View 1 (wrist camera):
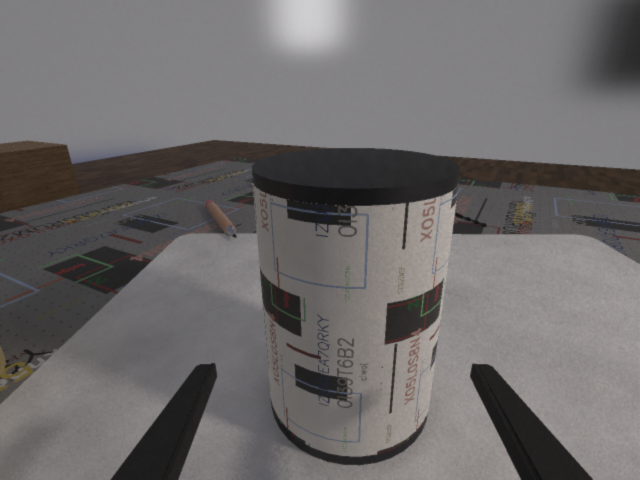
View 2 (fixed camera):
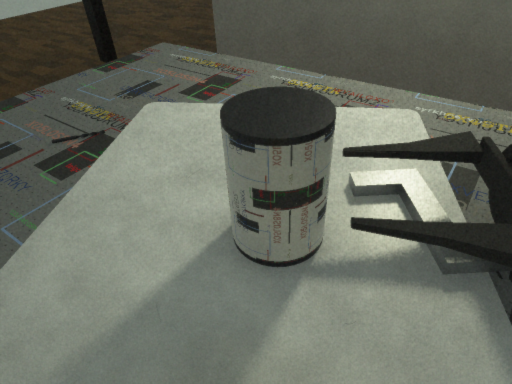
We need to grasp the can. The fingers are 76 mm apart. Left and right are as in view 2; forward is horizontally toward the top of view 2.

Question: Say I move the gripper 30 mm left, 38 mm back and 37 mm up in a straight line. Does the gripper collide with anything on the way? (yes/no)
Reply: yes
